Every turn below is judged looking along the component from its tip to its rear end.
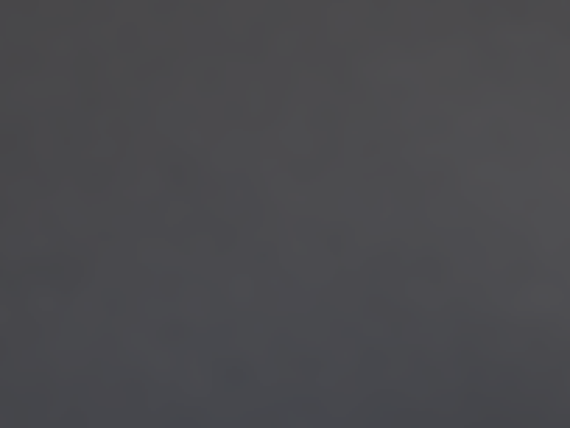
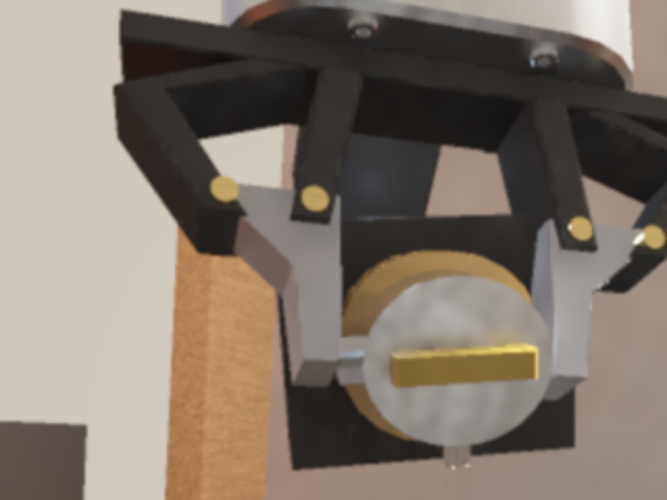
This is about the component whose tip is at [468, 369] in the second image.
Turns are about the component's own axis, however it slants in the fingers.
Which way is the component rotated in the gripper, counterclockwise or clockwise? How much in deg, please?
8° counterclockwise
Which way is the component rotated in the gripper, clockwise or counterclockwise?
counterclockwise
